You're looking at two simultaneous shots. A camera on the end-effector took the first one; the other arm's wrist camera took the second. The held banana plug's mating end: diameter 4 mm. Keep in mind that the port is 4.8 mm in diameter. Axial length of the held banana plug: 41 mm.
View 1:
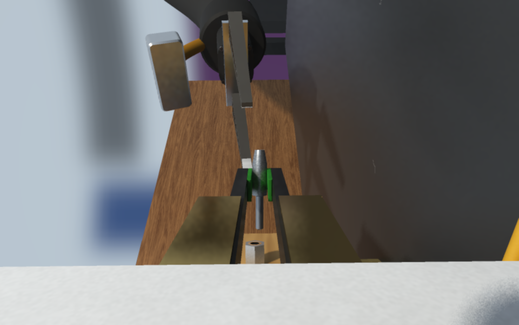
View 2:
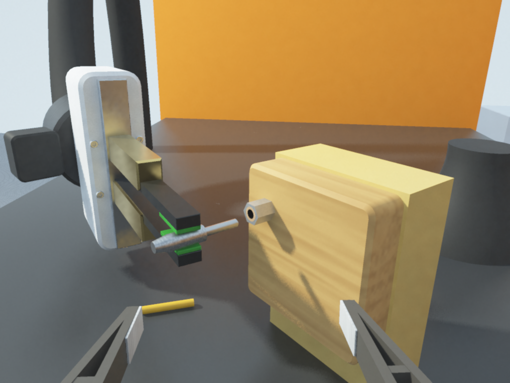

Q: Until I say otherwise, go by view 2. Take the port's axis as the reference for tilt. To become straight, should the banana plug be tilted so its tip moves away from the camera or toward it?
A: It should be tilted so its tip moves away from the camera.

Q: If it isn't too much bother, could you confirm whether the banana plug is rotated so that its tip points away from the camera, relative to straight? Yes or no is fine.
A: No

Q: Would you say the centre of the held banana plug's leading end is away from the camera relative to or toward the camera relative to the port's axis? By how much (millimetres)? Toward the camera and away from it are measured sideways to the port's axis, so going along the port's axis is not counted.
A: away, 1.8 mm

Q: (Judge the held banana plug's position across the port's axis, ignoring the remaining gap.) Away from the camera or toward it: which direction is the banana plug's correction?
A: Toward the camera.

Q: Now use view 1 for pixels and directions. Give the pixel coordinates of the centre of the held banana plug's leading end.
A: (259, 229)

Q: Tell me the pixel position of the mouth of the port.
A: (254, 243)

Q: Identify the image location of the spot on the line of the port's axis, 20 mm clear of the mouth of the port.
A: (254, 205)

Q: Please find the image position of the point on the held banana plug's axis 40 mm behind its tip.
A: (259, 151)

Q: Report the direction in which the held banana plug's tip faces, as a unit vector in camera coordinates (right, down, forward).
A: [0.00, 1.00, 0.09]

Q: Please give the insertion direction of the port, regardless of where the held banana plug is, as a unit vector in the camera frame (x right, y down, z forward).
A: [0.01, 1.00, 0.06]

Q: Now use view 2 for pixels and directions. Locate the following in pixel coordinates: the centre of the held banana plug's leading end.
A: (236, 222)

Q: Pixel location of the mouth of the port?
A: (250, 214)

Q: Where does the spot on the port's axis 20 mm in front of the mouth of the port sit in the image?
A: (214, 224)

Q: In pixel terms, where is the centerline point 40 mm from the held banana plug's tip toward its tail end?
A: (155, 247)

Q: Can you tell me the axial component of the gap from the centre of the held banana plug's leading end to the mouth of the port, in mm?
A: 7.6 mm

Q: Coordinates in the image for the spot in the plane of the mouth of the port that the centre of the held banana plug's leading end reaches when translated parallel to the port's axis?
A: (249, 218)

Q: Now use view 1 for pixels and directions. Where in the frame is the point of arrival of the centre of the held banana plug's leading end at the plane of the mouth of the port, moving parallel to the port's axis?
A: (259, 243)

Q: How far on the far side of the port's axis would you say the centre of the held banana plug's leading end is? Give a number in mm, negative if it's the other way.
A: -0.7
